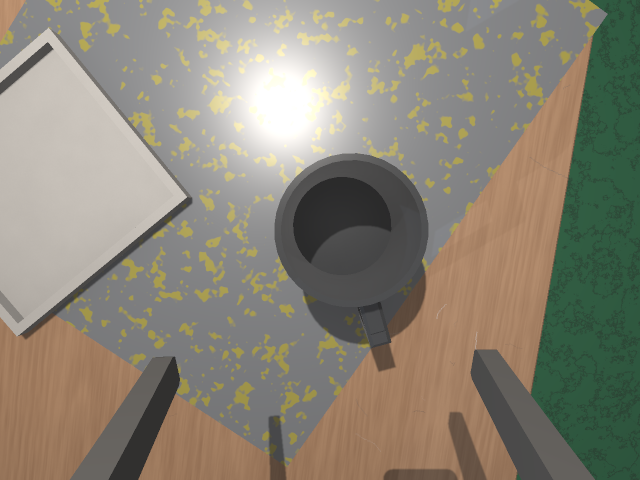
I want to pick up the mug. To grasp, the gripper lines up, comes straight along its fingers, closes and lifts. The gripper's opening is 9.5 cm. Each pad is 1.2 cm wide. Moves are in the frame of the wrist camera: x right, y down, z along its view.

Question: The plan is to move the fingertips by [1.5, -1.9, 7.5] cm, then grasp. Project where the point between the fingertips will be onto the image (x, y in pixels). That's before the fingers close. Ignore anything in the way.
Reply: [352, 281]

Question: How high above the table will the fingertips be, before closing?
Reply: 8.9 cm

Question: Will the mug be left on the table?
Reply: Yes
